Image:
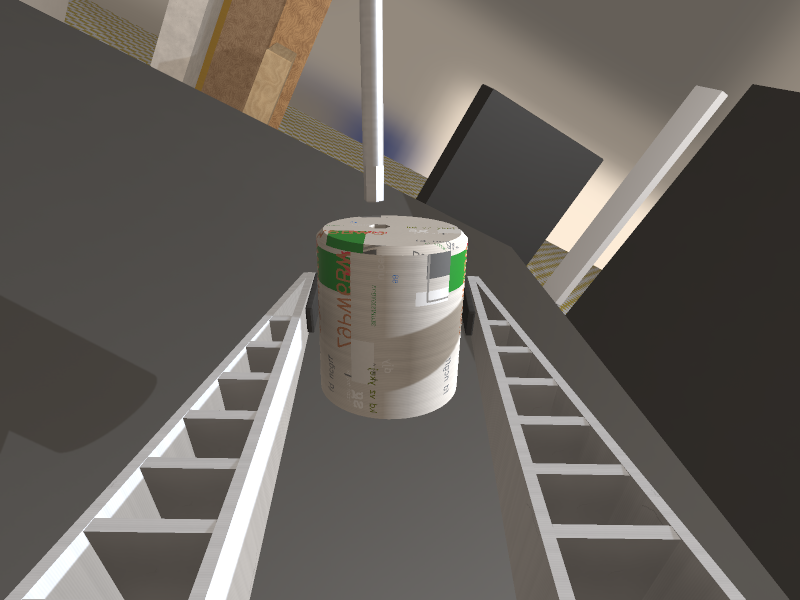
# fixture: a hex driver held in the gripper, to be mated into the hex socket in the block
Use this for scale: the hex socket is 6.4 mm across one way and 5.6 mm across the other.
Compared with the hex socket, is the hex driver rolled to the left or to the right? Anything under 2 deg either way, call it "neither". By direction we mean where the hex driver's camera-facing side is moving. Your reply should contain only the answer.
left
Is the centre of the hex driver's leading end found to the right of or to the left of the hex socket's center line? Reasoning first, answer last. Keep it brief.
Tip at [373, 201], hex socket at [379, 226]
Gap along the axis ≈ 7.5 mm
Pushed straight in, it lands at [373, 226]
Its miss has a component of 6.0 px to the left
Scale that way ≈ 3.43 px/mm
Offset = 6.0 / 3.43 = 1.7 mm
Answer: left
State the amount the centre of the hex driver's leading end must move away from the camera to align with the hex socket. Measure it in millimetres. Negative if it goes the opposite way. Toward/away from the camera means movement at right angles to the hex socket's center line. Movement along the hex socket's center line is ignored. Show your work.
Tip at [373, 201], hex socket at [379, 226]
Gap along the axis ≈ 7.5 mm
Pushed straight in, it lands at [373, 226]
Its miss has a component of 0.7 px nearer to the camera
Scale that way ≈ 0.74 px/mm
Offset = 0.7 / 0.74 = 0.9 mm
Answer: +0.9
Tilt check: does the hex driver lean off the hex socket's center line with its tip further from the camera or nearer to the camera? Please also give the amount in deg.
2 deg further
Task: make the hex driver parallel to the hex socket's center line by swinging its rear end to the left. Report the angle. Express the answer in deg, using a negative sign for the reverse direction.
-1
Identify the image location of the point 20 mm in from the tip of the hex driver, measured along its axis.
[372, 126]
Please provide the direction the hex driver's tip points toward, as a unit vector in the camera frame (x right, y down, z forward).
[-0.01, 0.92, 0.38]
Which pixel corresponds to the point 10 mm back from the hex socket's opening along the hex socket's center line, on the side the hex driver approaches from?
[380, 191]
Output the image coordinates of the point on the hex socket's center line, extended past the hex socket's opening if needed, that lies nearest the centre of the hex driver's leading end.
[380, 200]
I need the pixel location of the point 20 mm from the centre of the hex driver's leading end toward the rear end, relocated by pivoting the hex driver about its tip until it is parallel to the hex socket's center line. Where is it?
[374, 126]
